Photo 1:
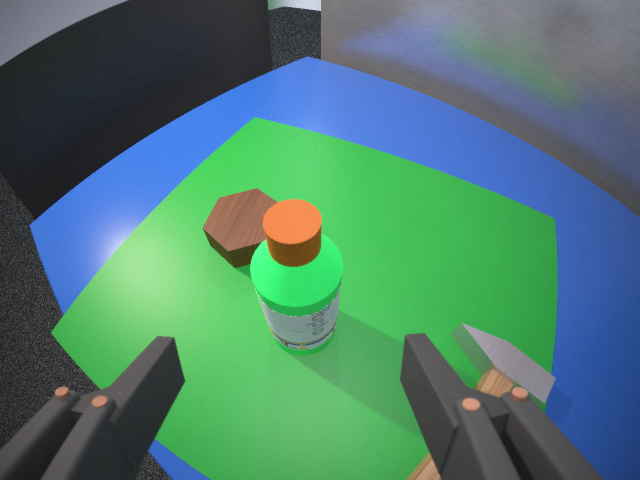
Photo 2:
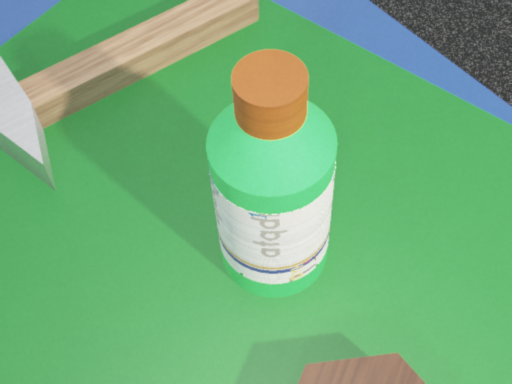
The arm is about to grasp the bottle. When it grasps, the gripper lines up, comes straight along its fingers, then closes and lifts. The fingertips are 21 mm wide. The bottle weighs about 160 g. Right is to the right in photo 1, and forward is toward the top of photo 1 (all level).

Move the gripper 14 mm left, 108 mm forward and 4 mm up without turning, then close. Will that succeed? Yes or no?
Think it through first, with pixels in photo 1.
Open fingertips: (202, 167) and (350, 161)
Their height above the table: 131 mm
Way in: clear.
Between the pads: nothing. They close 8 mm to the side of it.
Answer: No

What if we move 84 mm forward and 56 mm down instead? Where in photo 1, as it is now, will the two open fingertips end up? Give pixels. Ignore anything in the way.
(237, 260) and (366, 257)

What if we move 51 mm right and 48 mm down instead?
(315, 392) and (470, 375)

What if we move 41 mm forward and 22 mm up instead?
(181, 240) and (401, 234)

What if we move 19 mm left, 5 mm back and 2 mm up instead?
(133, 364) and (352, 371)
